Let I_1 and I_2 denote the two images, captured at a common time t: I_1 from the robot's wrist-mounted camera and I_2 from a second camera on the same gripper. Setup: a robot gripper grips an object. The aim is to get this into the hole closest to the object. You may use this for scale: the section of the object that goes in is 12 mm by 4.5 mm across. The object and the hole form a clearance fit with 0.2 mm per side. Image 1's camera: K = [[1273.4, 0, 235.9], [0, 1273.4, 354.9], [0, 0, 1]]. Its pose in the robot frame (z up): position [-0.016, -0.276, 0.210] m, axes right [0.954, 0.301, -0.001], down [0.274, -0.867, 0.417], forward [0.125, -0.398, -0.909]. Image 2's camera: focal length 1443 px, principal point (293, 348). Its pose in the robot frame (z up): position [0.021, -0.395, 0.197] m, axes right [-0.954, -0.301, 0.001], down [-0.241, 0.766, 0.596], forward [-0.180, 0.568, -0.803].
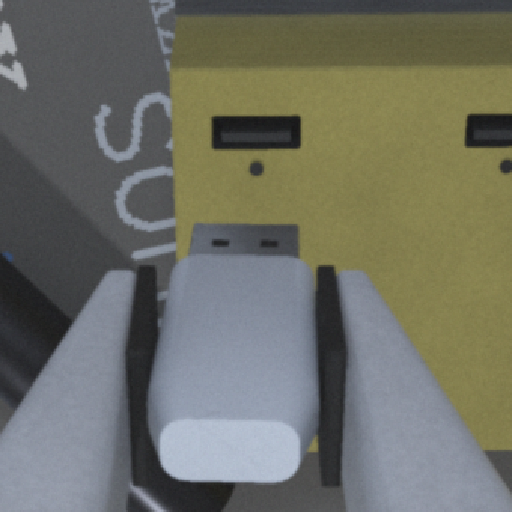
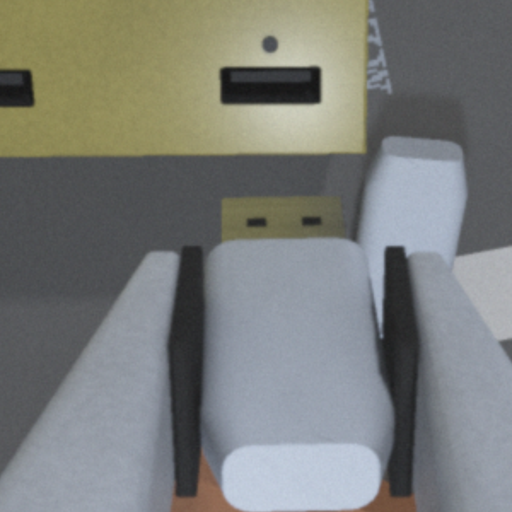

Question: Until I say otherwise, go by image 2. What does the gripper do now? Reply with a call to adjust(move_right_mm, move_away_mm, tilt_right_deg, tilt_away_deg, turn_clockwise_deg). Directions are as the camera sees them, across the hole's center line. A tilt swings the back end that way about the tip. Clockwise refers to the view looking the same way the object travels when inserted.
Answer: adjust(-1.6, -0.4, -2, -1, -1)
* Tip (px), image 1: (246, 241)
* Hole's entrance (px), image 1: (256, 132)
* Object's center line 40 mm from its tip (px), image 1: (231, 429)
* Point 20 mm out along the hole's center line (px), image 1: (258, 190)
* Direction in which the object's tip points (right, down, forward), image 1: [0.04, -0.49, 0.87]
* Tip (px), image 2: (282, 216)
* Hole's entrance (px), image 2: (270, 85)
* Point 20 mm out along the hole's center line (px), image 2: (268, 150)
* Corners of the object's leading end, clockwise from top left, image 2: (221, 196), (342, 194), (341, 234), (223, 236)
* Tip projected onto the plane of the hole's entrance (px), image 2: (284, 89)
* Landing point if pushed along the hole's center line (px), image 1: (244, 129)

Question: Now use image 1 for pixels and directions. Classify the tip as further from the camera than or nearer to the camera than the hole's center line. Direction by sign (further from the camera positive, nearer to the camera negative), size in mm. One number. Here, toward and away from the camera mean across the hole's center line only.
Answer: -0.5
